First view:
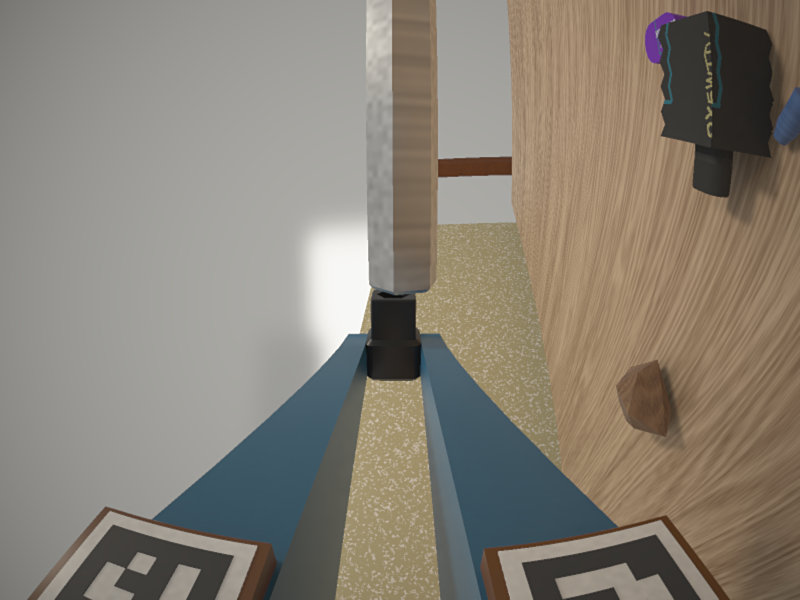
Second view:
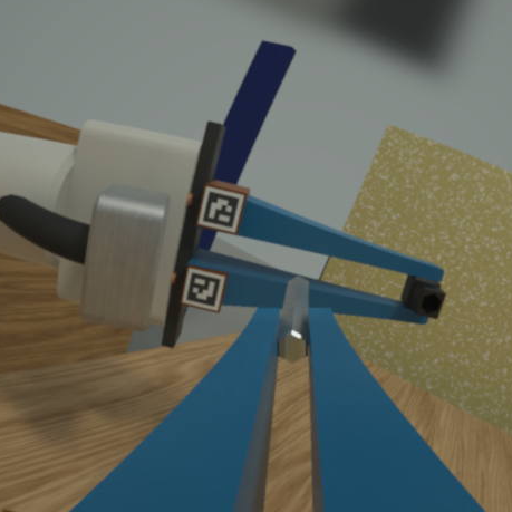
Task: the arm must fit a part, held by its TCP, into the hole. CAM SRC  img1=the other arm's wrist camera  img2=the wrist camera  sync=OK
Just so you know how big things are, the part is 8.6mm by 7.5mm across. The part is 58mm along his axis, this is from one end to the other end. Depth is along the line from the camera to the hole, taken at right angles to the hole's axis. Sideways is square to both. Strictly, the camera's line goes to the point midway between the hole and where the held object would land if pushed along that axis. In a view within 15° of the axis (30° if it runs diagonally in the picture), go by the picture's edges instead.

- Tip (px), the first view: [403, 286]
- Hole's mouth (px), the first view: [393, 294]
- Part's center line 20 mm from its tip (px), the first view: [402, 121]
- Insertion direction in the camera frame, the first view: [0.00, 0.96, 0.29]
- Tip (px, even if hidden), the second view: [298, 286]
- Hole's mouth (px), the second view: [430, 303]
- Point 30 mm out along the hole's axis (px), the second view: [453, 328]
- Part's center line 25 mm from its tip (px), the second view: [296, 307]
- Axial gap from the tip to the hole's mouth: 17.4 mm
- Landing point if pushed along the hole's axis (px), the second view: [298, 275]
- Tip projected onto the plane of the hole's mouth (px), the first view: [403, 407]
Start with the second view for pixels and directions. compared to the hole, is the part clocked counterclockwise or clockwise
counterclockwise
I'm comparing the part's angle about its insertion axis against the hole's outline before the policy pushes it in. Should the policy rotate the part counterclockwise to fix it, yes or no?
No.
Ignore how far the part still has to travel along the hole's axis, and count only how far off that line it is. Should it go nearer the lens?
No
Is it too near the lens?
Yes
